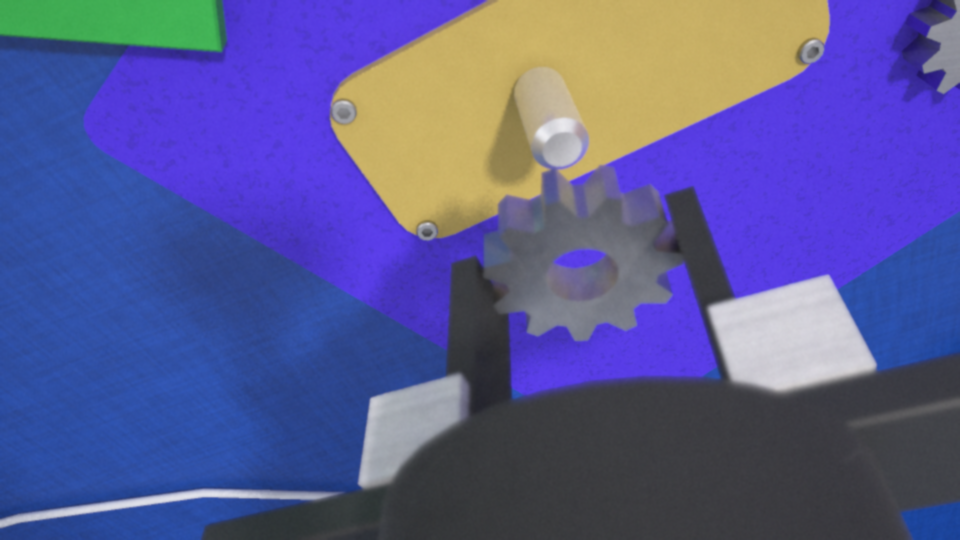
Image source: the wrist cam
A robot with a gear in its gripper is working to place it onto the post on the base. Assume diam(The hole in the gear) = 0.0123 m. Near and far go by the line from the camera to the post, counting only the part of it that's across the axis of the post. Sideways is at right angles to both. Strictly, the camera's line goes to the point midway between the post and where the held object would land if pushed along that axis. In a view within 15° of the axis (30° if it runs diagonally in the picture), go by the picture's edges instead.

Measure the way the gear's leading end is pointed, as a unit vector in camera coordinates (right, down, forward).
[0.00, -0.70, 0.72]

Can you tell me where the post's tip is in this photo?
(562, 149)

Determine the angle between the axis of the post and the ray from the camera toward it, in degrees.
33

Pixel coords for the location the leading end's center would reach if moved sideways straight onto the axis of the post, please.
(591, 223)

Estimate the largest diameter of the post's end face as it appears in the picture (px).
40

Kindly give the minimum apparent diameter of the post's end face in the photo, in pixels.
33

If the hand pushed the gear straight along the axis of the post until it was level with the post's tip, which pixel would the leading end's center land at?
(550, 167)

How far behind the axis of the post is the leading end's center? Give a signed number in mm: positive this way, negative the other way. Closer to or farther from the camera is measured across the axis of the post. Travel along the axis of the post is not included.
3

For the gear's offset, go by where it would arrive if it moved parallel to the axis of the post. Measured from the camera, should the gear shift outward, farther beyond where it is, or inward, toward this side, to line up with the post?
Inward

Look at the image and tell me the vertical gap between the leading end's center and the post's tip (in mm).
26

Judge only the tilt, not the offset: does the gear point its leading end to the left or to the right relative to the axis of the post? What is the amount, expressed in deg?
7 deg right

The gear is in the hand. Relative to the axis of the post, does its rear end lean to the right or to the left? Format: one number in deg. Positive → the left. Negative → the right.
7

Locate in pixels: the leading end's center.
(577, 242)
